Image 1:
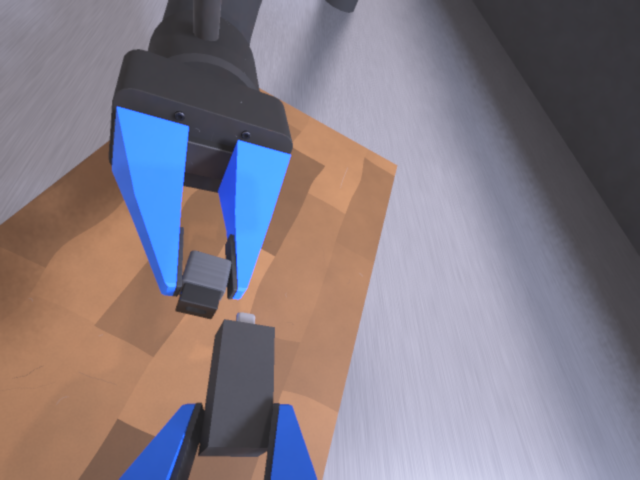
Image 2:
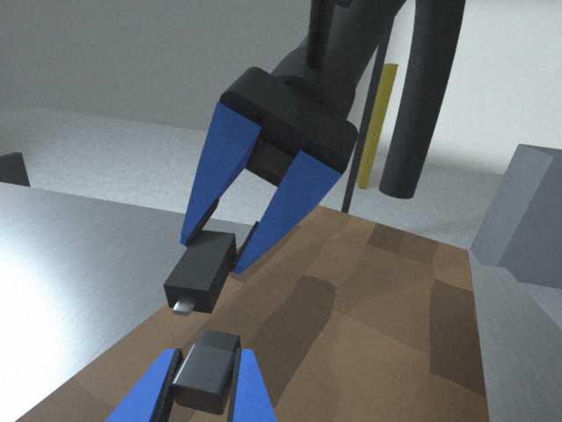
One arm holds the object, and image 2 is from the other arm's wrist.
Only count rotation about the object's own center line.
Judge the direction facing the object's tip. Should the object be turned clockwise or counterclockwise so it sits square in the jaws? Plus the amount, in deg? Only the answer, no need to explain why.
26 degrees clockwise
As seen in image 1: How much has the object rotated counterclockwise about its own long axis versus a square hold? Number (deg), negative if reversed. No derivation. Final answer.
-26
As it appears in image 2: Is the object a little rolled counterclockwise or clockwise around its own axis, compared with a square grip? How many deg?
26 degrees counterclockwise
